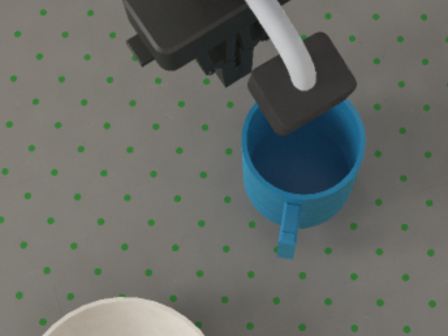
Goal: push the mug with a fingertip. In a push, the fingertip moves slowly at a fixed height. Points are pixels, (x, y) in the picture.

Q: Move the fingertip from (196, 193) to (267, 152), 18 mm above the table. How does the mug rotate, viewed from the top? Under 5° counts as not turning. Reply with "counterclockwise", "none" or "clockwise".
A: clockwise
